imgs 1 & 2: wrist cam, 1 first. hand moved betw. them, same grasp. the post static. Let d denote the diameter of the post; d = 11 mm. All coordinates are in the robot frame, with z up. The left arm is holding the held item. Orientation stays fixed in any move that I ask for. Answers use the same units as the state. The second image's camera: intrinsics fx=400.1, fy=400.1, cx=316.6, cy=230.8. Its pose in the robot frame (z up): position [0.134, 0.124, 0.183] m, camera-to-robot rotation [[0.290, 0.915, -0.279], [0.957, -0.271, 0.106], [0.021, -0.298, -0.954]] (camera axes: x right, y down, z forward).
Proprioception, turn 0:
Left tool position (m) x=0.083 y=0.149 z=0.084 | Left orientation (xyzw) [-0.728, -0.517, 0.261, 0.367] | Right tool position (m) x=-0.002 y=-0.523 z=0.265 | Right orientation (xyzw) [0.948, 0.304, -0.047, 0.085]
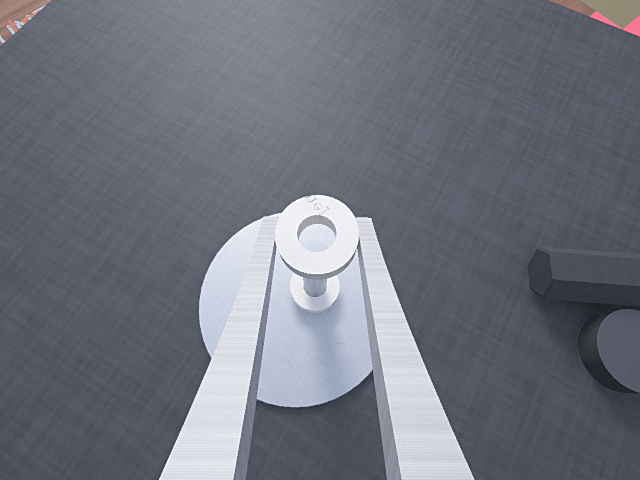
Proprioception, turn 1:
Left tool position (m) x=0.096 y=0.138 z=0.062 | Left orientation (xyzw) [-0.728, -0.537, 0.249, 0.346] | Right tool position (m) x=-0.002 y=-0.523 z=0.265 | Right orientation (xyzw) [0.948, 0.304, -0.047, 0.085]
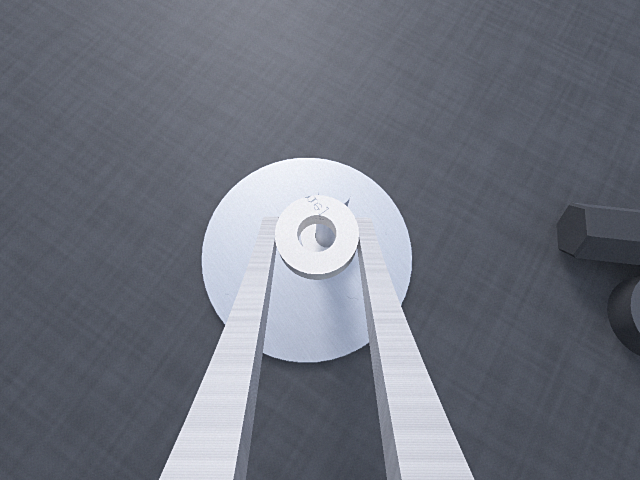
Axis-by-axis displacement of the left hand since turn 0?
x=0.013 y=-0.011 z=-0.022
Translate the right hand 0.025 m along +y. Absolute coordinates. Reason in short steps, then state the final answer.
Now at x=-0.002 y=-0.523 z=0.265
Move by x=0.000 y=0.025 z=0.000
x: -0.002 + 0.000 = -0.002
y: -0.523 + 0.025 = -0.498
z: 0.265 + 0.000 = 0.265
=> x=-0.002 y=-0.498 z=0.265
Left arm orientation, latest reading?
[-0.728, -0.537, 0.249, 0.346]
